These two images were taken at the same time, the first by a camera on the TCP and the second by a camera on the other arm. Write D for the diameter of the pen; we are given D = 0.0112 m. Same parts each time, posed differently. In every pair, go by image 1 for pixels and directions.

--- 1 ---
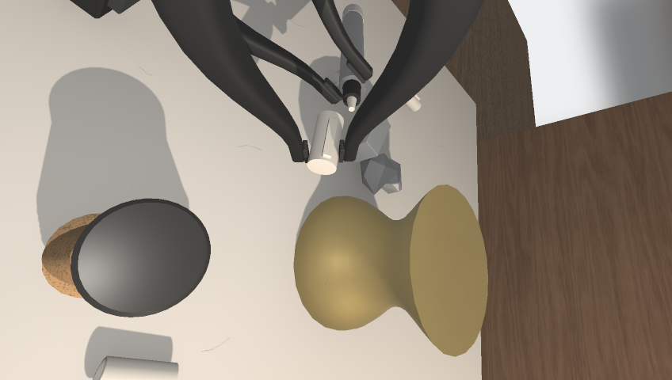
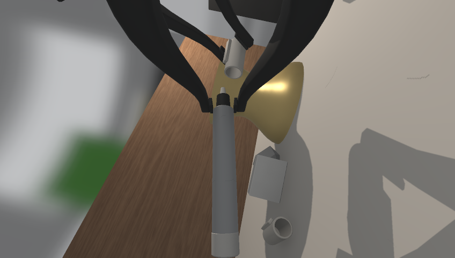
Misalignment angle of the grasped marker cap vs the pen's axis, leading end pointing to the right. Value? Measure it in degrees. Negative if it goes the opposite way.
5
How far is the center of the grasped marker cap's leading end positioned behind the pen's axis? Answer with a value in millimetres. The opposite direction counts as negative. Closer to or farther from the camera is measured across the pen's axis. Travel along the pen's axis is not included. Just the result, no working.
0.4

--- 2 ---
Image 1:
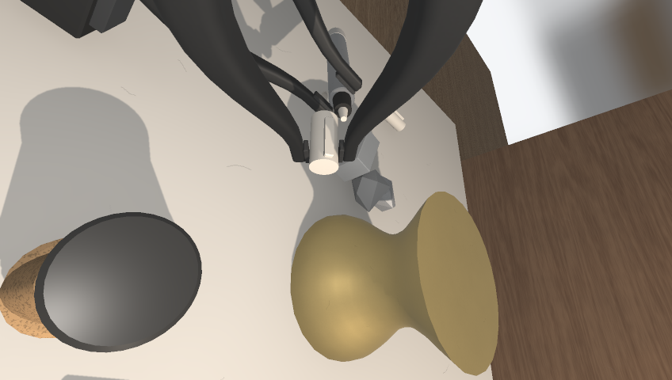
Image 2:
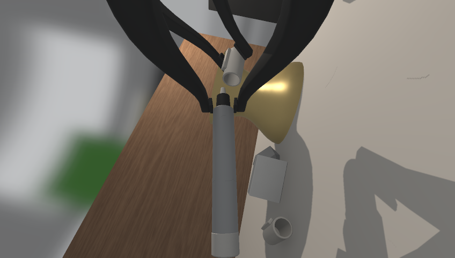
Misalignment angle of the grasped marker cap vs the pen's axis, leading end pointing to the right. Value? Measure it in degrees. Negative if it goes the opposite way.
3
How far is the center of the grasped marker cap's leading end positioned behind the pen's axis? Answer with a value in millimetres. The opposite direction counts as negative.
-1.9

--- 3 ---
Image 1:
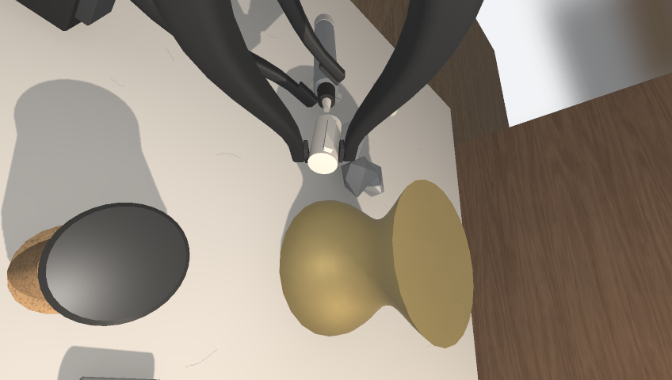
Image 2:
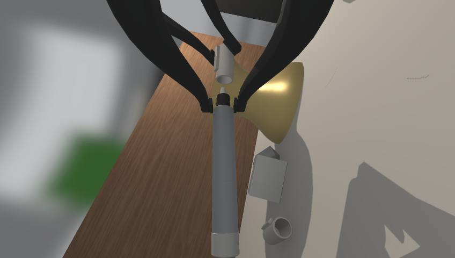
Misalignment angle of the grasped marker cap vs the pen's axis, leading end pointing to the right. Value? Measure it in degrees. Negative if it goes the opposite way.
7
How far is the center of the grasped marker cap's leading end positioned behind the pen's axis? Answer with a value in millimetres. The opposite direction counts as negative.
2.7
